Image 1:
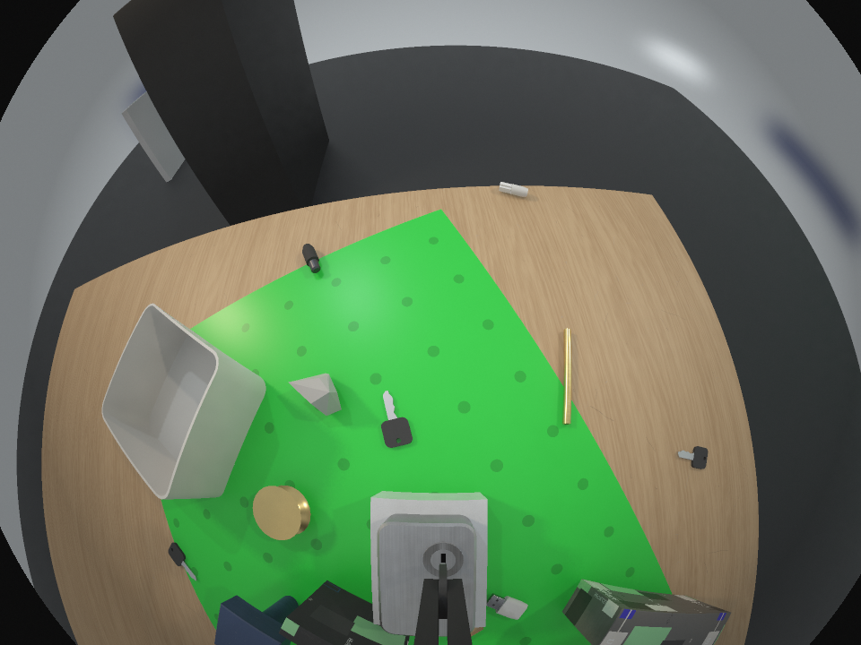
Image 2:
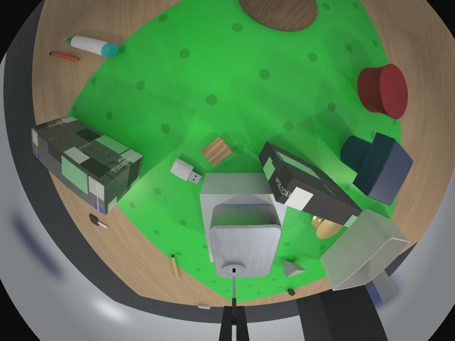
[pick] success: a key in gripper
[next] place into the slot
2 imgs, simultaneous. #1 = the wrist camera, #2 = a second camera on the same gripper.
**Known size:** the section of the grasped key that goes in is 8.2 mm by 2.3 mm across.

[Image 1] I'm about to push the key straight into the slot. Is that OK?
Yes. It's lined up and straight, so guide it straight in.
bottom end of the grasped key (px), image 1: [443, 564]
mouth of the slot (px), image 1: [443, 560]
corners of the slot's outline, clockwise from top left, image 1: [440, 553], [445, 553], [445, 566], [440, 566]
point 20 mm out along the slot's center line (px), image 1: [443, 572]
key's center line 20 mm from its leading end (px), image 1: [443, 577]
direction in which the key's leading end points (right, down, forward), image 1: [0.00, 0.42, 0.91]
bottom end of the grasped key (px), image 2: [234, 277]
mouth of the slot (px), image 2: [234, 270]
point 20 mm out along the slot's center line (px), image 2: [234, 288]
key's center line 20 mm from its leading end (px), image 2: [234, 295]
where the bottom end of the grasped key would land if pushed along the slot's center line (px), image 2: [234, 270]
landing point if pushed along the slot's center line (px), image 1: [443, 560]
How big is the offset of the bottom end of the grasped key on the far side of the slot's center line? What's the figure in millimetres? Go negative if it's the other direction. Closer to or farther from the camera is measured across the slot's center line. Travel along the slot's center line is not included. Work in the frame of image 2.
0.0
